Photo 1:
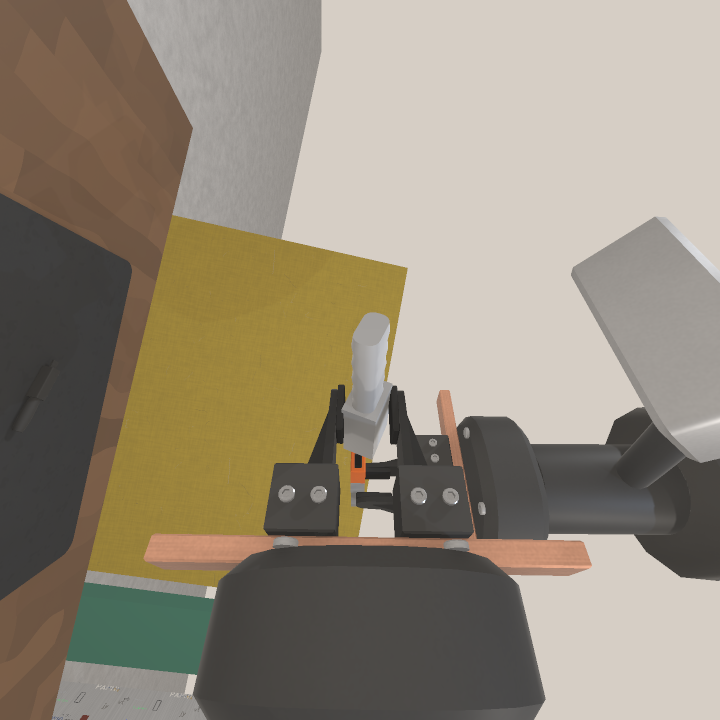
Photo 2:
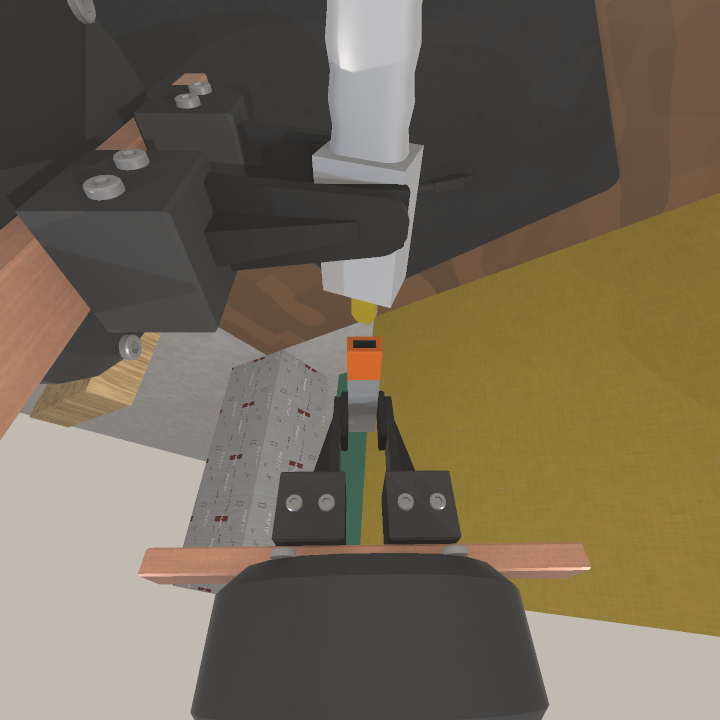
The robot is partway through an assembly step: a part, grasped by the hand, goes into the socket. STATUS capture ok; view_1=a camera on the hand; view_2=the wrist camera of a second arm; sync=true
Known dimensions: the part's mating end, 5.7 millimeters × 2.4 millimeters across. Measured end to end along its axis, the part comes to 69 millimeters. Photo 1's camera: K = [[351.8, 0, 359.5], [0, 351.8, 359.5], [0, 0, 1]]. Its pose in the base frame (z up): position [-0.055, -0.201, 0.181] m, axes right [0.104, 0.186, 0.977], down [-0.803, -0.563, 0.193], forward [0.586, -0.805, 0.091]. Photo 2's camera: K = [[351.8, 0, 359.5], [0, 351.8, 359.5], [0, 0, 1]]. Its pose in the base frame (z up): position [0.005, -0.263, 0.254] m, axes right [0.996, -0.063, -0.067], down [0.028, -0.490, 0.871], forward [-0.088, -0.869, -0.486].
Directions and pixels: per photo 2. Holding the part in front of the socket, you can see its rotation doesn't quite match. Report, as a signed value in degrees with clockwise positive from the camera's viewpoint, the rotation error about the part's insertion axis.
+22 degrees

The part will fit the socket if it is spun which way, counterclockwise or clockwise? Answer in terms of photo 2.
counterclockwise

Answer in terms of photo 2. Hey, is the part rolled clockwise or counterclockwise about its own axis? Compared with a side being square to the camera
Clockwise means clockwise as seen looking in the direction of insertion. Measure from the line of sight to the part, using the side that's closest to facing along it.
clockwise

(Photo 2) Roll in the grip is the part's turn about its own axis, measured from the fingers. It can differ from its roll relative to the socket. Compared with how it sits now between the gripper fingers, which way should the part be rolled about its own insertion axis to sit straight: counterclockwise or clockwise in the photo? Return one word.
counterclockwise

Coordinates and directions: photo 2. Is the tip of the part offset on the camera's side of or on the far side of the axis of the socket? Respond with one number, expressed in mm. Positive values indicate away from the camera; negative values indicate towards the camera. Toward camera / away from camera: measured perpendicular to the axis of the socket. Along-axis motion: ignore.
-3

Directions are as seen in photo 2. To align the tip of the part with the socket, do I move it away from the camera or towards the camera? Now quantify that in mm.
away, 3 mm
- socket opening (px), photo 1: (358, 460)
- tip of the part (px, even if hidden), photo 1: (364, 450)
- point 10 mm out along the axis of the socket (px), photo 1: (358, 450)
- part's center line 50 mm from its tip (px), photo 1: (369, 374)
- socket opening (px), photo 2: (364, 343)
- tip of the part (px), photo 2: (364, 321)
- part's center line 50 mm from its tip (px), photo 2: (372, 59)
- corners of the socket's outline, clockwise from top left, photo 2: (353, 340), (375, 340), (375, 347), (353, 347)
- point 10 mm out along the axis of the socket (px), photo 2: (365, 317)
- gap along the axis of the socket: 11 mm
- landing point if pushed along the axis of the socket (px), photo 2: (363, 350)
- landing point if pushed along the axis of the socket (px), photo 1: (364, 461)

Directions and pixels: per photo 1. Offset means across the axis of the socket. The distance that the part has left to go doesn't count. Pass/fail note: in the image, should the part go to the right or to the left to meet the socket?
To the left
